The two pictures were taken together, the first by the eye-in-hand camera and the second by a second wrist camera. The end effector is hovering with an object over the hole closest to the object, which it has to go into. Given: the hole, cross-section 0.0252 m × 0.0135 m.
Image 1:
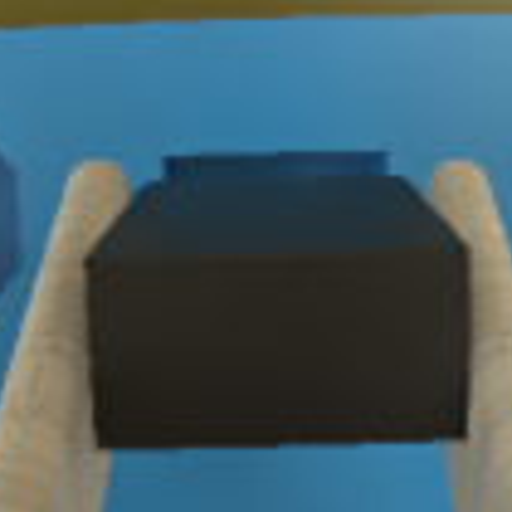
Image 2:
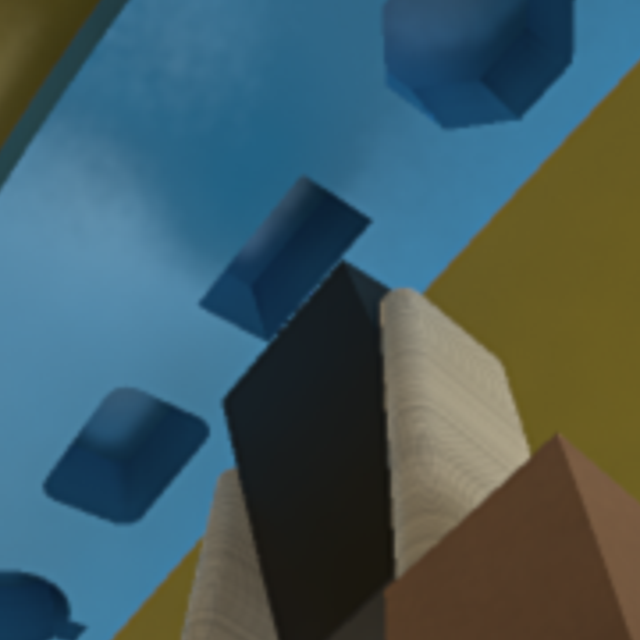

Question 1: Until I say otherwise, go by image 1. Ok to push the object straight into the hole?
Yes. It's lined up and straight, so slide it straight in.

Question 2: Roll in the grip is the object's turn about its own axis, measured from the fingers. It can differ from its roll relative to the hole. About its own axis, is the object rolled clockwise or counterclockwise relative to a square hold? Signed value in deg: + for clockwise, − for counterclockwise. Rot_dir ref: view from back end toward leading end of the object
-2

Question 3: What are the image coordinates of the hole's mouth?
[276, 212]

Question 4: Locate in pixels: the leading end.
[275, 244]

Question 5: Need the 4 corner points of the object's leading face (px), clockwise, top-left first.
[144, 181], [402, 174], [403, 306], [150, 313]

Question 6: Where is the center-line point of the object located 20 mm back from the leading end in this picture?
[277, 283]

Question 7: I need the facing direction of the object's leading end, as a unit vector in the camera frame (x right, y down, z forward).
[-0.01, -0.19, 0.98]

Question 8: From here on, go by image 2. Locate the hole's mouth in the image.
[284, 262]

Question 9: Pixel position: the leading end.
[318, 352]

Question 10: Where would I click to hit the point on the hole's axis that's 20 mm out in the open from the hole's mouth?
[313, 340]

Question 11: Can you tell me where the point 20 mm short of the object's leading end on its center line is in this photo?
[356, 456]

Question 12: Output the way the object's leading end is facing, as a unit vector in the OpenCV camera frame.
[-0.24, -0.66, 0.71]

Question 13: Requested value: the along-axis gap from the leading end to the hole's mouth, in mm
23 mm

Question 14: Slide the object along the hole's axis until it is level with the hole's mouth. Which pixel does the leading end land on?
[284, 262]

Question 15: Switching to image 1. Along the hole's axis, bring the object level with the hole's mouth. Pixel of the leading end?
[275, 212]
